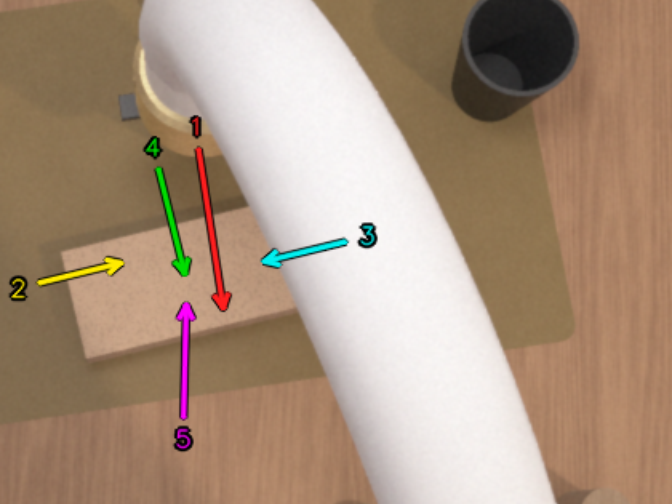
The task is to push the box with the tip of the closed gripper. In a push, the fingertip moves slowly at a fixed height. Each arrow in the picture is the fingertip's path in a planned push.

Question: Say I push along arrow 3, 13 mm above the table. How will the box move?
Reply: It slides along with almost no turn.
